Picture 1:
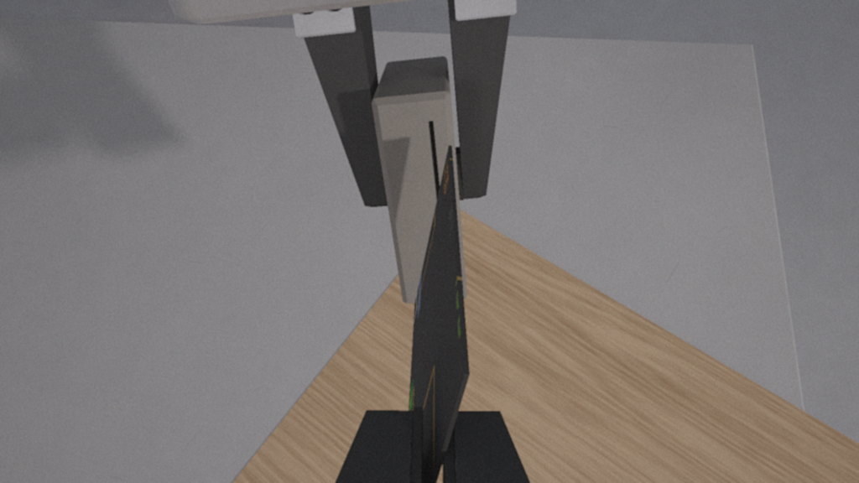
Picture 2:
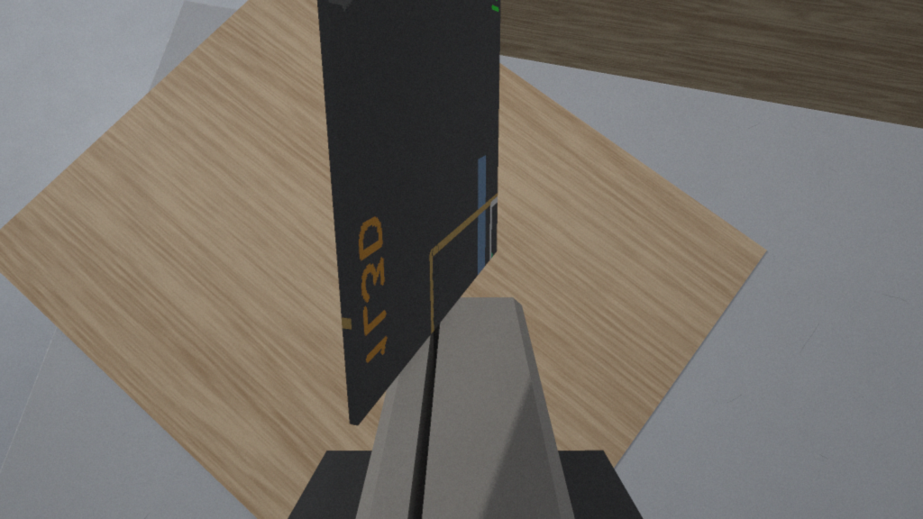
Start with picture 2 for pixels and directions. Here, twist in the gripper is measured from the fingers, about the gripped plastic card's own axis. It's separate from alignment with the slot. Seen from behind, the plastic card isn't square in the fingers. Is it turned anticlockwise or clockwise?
clockwise
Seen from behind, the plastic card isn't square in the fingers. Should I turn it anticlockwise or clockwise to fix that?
anticlockwise
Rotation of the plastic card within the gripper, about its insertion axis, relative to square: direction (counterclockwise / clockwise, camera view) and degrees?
clockwise, 11°
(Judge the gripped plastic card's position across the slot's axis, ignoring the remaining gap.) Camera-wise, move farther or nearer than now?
Nearer
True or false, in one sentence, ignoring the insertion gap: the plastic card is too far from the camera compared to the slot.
True, it is too far from the camera.
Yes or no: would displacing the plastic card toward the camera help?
Yes
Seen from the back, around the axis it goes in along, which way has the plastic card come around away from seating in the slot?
Clockwise
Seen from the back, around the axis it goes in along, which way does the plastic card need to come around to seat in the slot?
Counterclockwise
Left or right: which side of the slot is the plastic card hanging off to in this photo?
right
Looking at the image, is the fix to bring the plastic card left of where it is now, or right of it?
The fix is to bring it left.
